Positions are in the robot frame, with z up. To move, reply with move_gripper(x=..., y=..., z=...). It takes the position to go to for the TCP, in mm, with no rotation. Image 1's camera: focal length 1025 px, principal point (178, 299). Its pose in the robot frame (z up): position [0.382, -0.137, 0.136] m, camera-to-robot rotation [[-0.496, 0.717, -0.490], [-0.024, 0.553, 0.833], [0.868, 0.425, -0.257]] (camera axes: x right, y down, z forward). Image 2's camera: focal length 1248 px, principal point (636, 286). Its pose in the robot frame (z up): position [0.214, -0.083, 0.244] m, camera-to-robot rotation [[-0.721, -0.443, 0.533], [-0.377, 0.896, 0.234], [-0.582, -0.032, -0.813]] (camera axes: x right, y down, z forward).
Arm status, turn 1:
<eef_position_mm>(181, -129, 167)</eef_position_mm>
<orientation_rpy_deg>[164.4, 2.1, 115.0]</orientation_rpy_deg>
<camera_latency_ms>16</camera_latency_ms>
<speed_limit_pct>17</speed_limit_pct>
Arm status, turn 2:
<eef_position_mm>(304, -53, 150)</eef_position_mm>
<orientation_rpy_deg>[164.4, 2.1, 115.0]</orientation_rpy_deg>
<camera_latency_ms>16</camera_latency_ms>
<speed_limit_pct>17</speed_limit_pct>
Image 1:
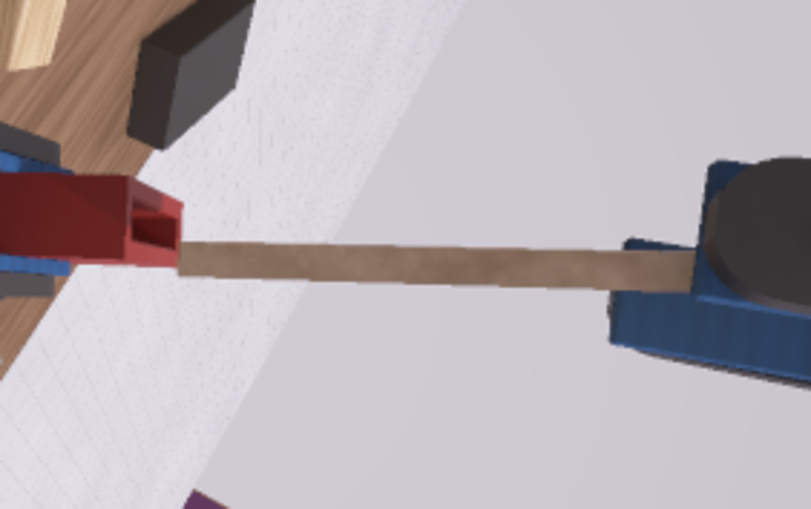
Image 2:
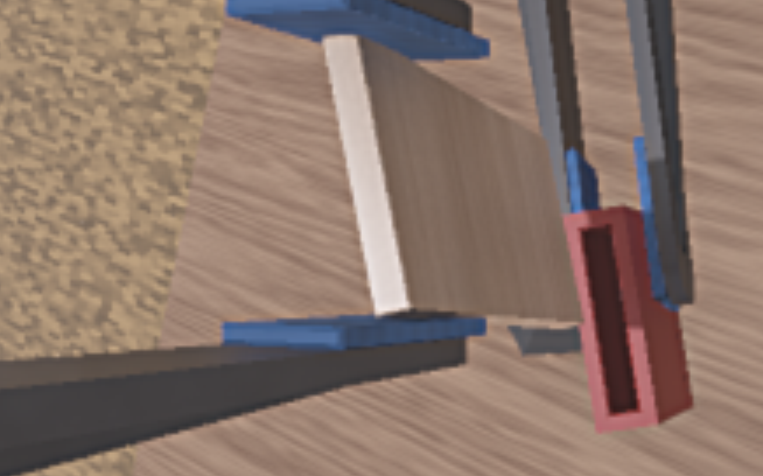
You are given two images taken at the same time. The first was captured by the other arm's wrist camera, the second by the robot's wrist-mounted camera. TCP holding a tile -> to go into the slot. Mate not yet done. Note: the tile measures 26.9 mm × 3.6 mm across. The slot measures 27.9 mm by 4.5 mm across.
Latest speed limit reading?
17%
